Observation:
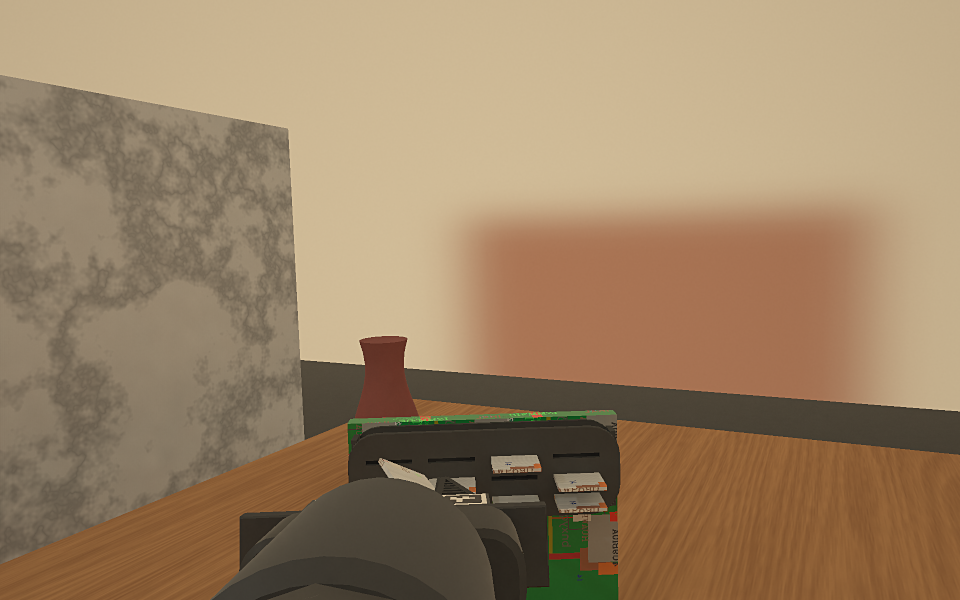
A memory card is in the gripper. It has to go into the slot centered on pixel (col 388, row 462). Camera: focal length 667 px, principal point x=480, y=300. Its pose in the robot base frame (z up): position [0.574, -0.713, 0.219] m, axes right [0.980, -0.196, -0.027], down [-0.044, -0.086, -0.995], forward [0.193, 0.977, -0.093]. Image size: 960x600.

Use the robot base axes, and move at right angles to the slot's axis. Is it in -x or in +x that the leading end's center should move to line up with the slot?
-x

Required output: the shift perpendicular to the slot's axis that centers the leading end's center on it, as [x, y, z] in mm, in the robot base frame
[-9.6, 1.6, -8.1]

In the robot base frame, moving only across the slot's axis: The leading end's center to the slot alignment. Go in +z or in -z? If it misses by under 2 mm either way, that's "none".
-z

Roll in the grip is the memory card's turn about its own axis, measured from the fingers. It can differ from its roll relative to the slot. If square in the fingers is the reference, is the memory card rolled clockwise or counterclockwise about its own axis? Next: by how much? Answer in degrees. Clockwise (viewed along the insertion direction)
clockwise, 29.7 deg

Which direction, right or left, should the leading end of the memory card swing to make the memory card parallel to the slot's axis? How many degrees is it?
right, 18.9 deg

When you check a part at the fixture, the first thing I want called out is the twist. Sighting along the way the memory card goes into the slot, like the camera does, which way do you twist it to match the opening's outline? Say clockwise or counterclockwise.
counterclockwise

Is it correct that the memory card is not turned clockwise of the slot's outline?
No

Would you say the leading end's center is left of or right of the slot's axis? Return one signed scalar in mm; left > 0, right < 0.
-6.8

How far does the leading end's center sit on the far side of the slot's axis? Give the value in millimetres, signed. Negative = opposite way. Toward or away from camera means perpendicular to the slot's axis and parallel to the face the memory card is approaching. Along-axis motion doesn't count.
-10.7

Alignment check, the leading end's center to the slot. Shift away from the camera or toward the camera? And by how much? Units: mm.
away, 10.7 mm

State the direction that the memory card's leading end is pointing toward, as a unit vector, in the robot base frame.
[-0.17, 0.99, 0.03]

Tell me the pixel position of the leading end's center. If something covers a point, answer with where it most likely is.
x=401, y=468

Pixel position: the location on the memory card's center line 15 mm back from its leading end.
x=409, y=479

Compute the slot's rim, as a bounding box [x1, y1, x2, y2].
[365, 459, 412, 465]

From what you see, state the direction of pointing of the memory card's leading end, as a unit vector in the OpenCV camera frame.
[-0.36, -0.11, 0.93]

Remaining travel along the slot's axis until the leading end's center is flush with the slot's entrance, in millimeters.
32.9 mm

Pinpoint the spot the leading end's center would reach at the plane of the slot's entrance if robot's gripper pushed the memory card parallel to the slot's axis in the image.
x=406, y=446
